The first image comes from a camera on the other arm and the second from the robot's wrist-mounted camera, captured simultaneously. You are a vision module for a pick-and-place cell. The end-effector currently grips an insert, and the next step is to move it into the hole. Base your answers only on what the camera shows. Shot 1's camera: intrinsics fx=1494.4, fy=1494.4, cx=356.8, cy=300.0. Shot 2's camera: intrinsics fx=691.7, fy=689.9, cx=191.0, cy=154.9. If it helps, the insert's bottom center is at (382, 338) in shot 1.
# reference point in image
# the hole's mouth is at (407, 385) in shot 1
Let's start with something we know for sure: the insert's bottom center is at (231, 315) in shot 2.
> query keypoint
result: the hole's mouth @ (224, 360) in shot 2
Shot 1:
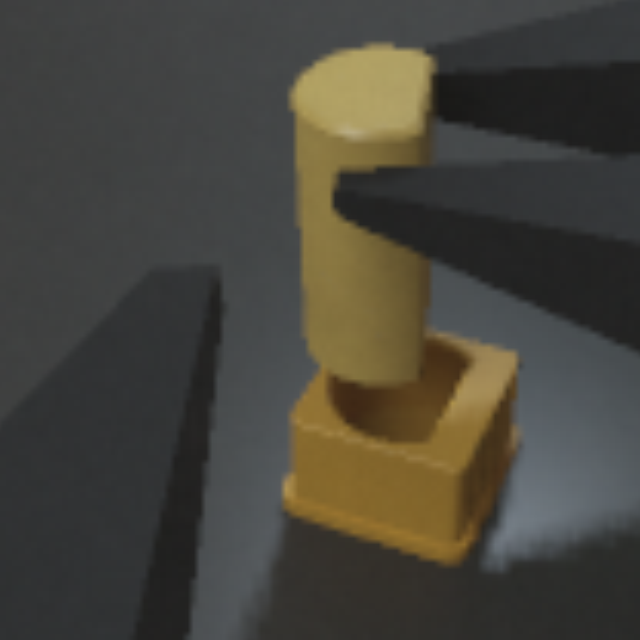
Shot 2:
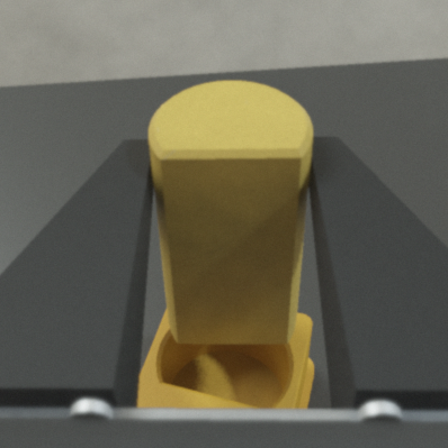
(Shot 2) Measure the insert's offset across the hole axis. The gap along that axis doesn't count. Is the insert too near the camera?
No
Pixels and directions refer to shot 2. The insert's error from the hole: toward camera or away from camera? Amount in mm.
Away from camera, 5.7 mm.
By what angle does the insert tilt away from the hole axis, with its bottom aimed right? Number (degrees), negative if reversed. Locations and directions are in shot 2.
0
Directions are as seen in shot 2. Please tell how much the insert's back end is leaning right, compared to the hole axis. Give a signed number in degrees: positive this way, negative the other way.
0
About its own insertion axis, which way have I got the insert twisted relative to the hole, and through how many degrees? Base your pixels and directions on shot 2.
Counterclockwise, through 15 degrees.
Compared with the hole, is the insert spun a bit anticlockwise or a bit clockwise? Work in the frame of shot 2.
anticlockwise
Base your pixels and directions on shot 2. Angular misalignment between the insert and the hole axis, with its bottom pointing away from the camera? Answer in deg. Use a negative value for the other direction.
-2
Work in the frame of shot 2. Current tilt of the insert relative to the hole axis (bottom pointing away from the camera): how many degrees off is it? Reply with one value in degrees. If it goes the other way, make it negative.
-2
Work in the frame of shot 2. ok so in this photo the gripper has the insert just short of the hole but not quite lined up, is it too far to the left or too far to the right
too far to the right
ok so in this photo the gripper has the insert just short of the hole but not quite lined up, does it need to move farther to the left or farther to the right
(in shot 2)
farther to the left
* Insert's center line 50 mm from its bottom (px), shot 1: (379, 130)
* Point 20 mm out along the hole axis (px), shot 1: (410, 311)
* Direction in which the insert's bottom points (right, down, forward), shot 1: [0.02, 0.78, 0.63]
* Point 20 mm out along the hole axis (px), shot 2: (223, 312)
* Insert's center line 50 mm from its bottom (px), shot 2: (230, 159)
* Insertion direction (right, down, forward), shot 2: [0.05, 0.74, 0.67]
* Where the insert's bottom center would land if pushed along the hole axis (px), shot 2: (232, 340)
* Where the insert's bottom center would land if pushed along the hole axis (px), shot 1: (381, 376)
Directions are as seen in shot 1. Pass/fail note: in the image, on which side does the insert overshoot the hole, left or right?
Left
